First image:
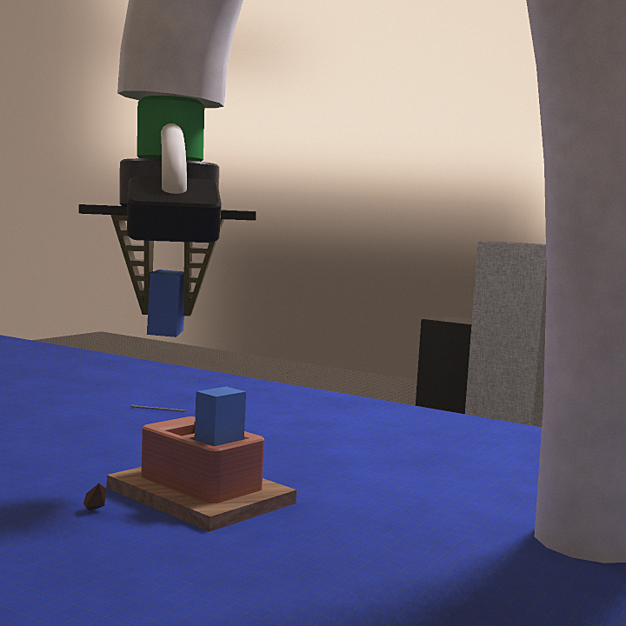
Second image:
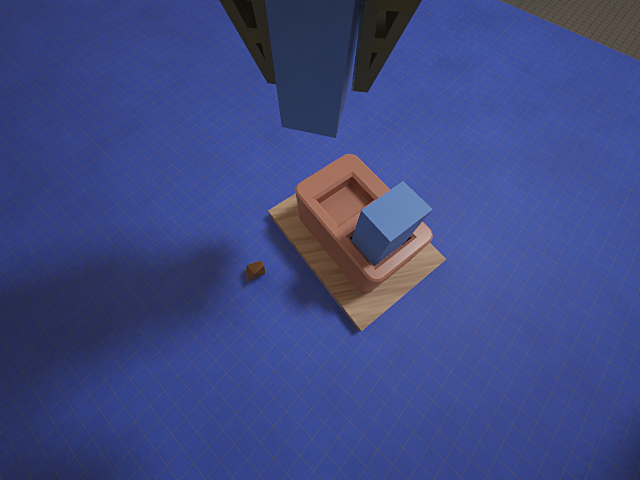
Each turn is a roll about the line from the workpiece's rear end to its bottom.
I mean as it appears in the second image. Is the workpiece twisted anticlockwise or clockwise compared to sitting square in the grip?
Clockwise
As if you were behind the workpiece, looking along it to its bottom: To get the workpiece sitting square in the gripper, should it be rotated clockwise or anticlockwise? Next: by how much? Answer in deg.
Anticlockwise, 5°
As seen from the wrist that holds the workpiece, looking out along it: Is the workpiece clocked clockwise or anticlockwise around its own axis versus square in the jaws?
Clockwise
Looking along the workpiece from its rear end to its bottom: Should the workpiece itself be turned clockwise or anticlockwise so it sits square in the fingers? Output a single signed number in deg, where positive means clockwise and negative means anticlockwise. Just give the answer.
-5
